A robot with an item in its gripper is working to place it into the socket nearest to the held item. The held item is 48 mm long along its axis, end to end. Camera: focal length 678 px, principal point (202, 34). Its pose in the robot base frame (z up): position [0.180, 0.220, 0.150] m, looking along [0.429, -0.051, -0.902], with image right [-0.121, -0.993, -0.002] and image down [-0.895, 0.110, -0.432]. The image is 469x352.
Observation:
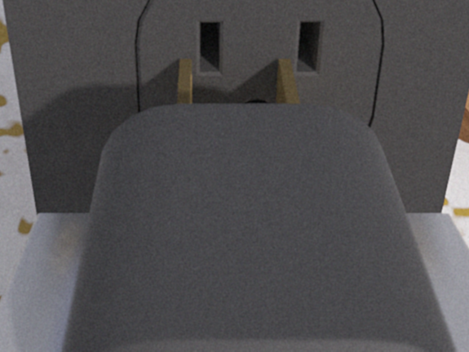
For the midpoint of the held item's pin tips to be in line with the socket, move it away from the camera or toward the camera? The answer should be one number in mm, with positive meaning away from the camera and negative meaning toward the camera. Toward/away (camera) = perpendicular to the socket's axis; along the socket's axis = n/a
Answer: -4
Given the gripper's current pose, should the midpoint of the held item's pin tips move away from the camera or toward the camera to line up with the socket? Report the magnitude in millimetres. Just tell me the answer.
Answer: 4 mm toward
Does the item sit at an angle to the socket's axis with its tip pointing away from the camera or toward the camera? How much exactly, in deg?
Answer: 0 degrees
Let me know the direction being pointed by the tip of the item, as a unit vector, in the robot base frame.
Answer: [0.81, -0.10, -0.58]
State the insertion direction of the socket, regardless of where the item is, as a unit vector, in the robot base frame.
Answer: [0.81, -0.10, -0.58]
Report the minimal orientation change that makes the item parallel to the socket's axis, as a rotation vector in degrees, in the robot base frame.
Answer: [0, 0, 0]
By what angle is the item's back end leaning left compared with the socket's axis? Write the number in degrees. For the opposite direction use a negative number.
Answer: 0
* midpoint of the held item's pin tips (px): (233, 110)
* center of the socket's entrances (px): (257, 82)
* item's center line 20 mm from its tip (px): (240, 216)
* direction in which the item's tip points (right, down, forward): [0.00, -0.48, 0.88]
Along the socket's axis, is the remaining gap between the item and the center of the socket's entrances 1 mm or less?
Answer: yes
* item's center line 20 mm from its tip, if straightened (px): (240, 216)
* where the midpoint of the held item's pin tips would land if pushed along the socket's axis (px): (233, 109)
